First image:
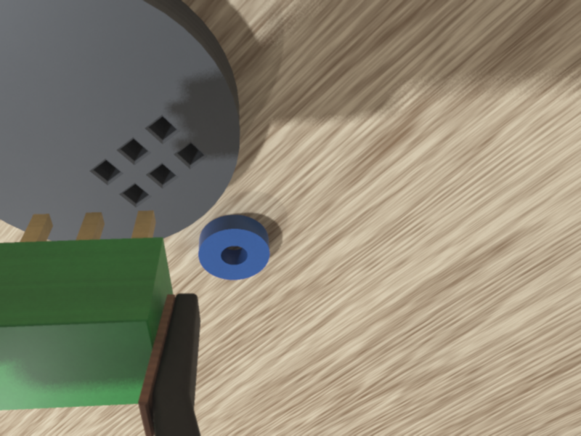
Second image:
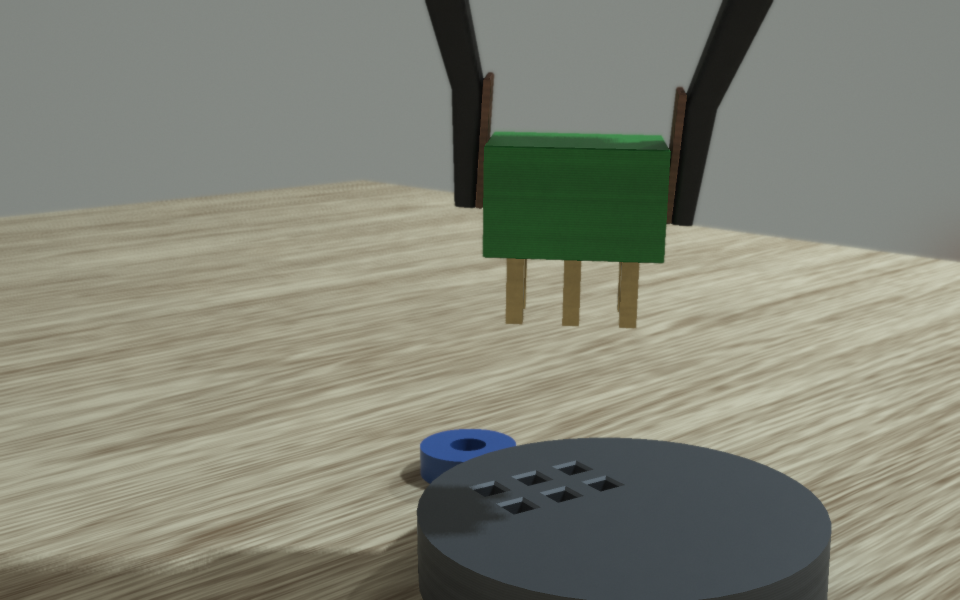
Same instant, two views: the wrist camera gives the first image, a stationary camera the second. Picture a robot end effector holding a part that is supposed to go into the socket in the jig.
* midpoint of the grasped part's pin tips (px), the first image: (100, 237)
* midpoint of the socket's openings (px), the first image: (148, 163)
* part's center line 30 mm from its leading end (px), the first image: (69, 334)
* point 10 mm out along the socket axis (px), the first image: (144, 183)
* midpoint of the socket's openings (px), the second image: (546, 485)
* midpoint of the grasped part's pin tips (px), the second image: (570, 316)
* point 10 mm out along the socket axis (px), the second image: (546, 445)
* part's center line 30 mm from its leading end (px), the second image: (575, 179)
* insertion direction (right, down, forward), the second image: [0.01, 0.98, 0.22]
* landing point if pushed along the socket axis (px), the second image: (569, 501)
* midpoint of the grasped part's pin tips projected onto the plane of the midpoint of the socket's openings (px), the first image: (125, 140)
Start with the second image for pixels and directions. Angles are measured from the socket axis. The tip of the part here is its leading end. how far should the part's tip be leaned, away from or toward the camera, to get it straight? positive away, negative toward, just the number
-2°
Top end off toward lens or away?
toward
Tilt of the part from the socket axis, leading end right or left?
left
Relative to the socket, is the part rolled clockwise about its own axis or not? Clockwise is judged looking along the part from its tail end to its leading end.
yes
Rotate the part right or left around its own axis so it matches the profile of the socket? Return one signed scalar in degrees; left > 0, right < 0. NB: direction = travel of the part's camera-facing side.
-37
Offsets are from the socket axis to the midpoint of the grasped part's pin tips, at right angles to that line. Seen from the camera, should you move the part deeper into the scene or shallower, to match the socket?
Deeper
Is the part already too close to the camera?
Yes
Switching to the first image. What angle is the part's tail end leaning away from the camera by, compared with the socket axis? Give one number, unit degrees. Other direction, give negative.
-2
